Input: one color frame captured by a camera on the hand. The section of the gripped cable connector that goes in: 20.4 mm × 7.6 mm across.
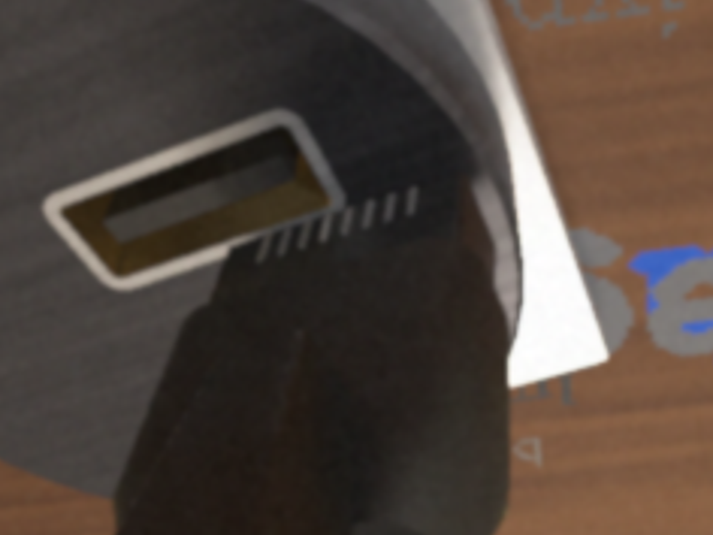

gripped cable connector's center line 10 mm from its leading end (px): (345, 327)
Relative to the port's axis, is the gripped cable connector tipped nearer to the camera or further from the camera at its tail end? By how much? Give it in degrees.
2° nearer
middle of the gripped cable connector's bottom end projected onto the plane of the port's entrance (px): (363, 223)
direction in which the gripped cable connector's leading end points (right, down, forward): [0.03, -0.72, 0.69]
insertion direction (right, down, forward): [-0.04, -0.76, 0.65]
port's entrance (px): (195, 206)
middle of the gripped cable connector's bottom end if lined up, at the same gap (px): (188, 231)
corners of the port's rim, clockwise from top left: (54, 208), (286, 120), (335, 205), (116, 281)
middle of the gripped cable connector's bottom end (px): (361, 248)
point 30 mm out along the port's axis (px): (110, 508)
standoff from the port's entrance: 3.3 mm
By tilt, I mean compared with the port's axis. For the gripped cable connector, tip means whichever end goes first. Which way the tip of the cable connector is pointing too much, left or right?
It points too much to the right.
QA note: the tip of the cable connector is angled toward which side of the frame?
Right
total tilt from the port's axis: 5°
